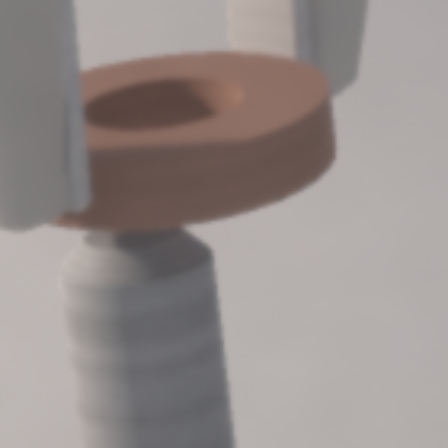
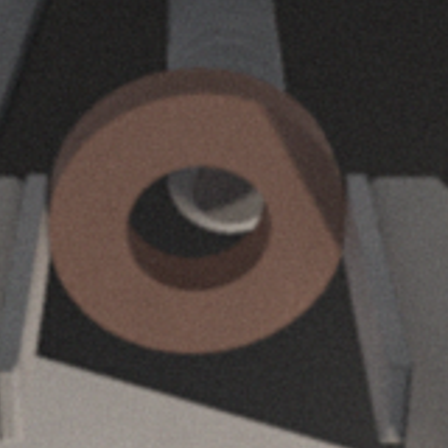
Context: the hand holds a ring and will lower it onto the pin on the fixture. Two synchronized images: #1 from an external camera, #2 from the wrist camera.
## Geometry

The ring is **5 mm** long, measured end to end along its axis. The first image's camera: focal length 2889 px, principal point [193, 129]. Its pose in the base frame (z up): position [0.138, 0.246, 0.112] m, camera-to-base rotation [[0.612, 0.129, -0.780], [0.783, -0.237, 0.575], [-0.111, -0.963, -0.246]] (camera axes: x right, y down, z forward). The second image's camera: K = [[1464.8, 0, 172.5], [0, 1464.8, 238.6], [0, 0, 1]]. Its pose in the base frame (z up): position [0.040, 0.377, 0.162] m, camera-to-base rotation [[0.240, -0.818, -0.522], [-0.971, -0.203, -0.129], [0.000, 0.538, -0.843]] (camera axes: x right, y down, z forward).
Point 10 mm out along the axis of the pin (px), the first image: [115, 94]

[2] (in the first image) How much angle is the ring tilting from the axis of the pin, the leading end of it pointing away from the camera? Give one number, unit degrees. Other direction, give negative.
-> 4

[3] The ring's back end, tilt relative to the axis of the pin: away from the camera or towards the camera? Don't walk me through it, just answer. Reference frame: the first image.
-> Towards
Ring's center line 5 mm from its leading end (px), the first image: [161, 104]
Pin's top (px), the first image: [132, 233]

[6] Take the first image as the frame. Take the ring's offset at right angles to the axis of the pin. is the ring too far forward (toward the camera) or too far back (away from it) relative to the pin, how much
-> too far back, 2 mm

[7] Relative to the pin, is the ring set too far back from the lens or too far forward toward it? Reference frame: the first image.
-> Too far back from the lens, 2 mm.
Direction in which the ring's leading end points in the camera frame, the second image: [-0.06, -0.51, 0.86]
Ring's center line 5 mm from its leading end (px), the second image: [198, 229]
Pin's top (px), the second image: [232, 189]
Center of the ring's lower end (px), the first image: [170, 172]
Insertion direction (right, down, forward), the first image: [0.11, 0.96, 0.25]
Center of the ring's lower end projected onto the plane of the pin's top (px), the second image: [193, 176]
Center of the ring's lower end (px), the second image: [194, 198]
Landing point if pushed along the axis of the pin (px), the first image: [175, 222]
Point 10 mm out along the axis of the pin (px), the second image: [237, 254]

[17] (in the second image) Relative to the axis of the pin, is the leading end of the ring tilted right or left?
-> Left

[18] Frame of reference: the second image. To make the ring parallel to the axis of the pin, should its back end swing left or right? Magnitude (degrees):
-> Left, 3°

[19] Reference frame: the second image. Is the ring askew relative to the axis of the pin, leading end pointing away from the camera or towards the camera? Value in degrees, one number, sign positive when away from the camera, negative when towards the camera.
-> 2

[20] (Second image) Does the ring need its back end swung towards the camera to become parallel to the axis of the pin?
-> No
